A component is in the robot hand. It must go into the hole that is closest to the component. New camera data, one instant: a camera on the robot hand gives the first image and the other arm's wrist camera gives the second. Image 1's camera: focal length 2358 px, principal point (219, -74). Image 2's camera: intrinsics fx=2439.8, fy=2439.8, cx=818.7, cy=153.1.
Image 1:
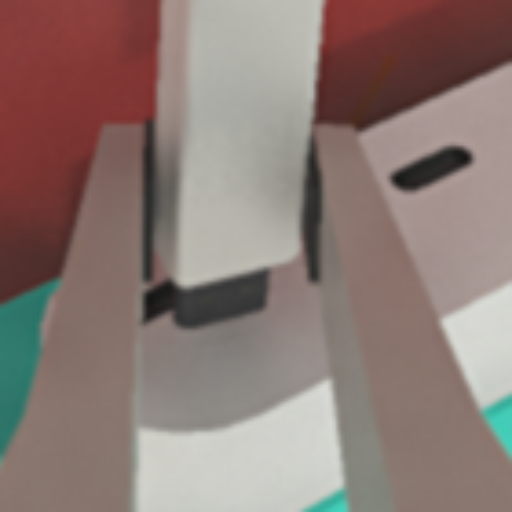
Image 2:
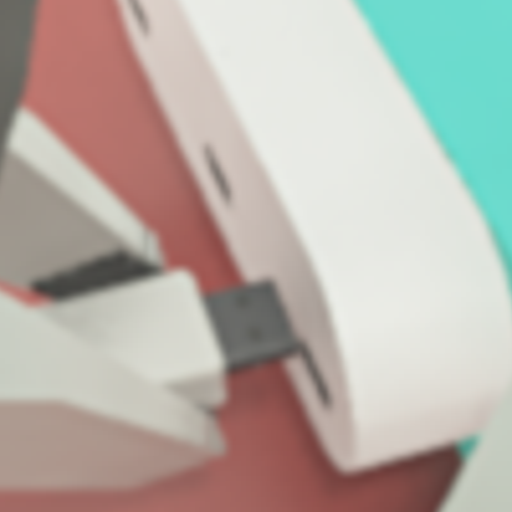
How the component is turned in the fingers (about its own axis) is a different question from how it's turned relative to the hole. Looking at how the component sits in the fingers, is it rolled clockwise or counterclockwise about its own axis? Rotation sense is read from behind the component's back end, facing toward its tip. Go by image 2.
counterclockwise

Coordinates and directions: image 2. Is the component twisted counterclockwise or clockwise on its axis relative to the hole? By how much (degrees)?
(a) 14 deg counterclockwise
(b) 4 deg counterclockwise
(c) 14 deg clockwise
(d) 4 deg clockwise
c

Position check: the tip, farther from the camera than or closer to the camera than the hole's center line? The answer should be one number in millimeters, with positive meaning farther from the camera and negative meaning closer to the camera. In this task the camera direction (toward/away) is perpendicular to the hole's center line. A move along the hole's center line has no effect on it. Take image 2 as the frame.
-2

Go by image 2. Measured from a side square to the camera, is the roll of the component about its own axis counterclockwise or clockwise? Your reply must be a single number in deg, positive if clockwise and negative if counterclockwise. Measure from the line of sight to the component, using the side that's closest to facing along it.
-34

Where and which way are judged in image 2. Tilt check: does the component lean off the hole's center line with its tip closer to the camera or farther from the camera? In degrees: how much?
0 deg

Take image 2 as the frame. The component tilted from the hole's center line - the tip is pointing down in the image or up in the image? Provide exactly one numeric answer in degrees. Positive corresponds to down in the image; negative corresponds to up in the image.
0

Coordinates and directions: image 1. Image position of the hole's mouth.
(156, 301)

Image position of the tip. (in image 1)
(220, 312)

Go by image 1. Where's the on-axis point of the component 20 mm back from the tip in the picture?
(233, 127)

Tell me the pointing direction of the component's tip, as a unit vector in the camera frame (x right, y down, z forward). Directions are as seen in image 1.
[-0.05, 0.82, 0.58]

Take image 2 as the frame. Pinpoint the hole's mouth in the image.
(315, 374)

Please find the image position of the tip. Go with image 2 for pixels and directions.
(285, 316)

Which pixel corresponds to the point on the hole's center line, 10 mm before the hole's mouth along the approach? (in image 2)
(202, 405)

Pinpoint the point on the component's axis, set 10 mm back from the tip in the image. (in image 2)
(171, 345)

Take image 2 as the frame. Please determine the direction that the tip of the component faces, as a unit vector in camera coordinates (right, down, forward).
[0.89, -0.23, 0.39]

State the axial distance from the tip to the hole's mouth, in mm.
1

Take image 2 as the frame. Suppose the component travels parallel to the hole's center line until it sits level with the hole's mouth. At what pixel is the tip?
(302, 311)

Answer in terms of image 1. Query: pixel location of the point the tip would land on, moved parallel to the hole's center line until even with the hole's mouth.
(219, 325)

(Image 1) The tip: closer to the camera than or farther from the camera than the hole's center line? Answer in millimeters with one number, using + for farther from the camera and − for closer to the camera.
-2
